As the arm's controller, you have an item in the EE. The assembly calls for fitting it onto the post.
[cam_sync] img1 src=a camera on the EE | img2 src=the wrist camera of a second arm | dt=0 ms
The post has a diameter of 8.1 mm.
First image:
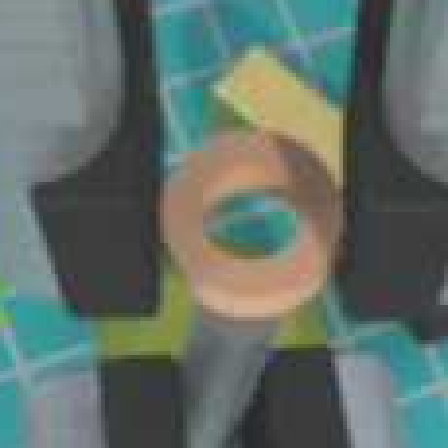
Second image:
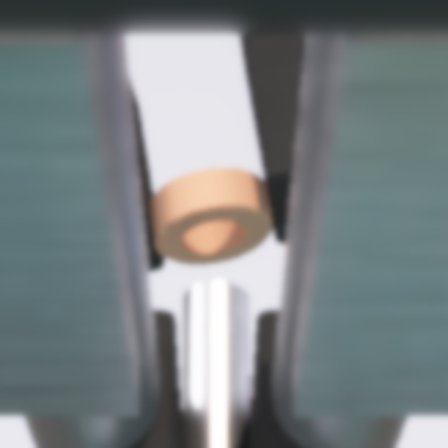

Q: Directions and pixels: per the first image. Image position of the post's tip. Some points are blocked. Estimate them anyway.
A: (241, 301)

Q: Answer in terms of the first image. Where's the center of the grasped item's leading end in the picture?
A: (252, 235)

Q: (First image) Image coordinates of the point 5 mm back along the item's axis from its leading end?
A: (252, 213)

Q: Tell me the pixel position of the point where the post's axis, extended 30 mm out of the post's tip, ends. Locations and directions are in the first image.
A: (299, 125)

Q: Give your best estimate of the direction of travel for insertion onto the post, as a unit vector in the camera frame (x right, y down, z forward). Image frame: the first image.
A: [-0.17, 0.37, 0.91]

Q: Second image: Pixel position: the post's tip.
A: (216, 298)

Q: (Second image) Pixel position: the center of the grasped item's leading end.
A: (214, 238)

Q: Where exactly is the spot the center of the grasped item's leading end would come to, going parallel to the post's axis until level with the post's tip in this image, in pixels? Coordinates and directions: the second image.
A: (214, 305)

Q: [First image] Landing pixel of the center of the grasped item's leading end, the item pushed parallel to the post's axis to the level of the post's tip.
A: (236, 284)

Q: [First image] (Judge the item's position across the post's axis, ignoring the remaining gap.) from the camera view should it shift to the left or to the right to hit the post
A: to the right

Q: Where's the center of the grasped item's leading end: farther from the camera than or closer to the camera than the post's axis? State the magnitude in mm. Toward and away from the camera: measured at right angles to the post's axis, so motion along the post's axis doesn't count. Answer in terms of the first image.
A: Farther, 1.5 mm

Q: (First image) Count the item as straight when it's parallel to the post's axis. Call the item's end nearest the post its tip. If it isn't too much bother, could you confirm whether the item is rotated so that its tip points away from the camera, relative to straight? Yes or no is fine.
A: Yes

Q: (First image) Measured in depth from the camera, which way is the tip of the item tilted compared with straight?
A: Away from the camera

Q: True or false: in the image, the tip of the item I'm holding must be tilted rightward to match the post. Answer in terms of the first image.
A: False

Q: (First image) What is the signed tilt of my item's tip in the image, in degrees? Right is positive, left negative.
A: 6°

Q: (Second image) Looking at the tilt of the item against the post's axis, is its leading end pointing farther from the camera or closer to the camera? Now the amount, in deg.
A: Farther, 5°

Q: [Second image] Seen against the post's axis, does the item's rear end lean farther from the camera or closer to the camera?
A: Closer
